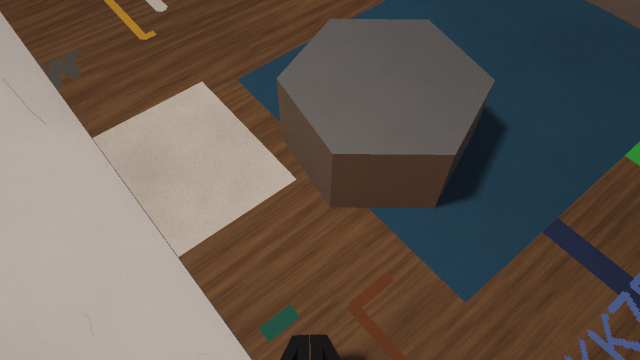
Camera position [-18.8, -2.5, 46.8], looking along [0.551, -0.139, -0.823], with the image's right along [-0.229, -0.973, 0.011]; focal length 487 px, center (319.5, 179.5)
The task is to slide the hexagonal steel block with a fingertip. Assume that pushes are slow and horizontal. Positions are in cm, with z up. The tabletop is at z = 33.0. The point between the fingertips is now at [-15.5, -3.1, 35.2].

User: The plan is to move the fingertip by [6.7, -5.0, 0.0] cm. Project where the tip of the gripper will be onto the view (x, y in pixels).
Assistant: [415, 104]

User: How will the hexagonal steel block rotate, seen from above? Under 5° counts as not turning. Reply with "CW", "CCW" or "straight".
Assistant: CCW
